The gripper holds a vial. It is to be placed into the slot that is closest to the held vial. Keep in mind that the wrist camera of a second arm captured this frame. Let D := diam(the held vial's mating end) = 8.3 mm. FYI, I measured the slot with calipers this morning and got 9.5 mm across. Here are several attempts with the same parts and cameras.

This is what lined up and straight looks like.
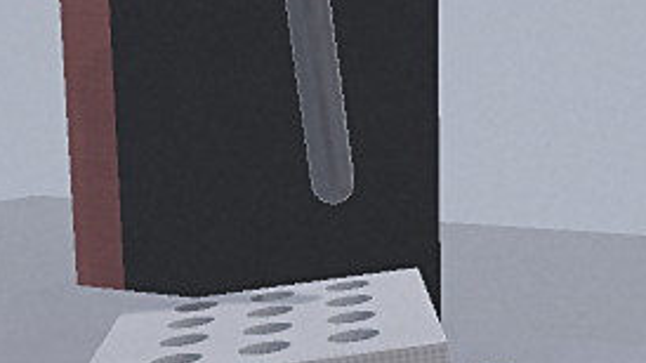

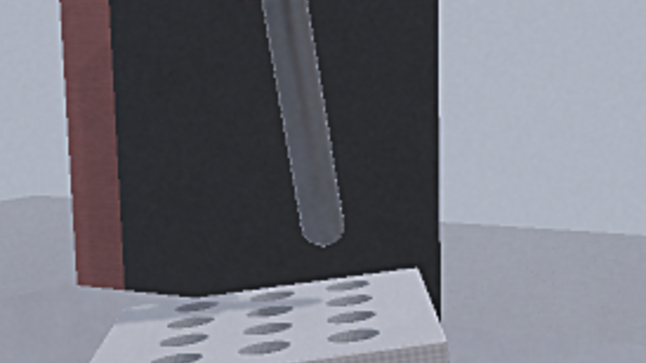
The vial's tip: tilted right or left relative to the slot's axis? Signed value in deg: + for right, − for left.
1.6

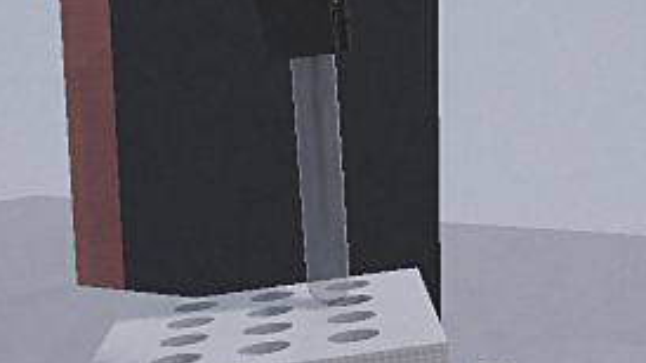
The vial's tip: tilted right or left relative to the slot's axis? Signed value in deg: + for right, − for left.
-3.9
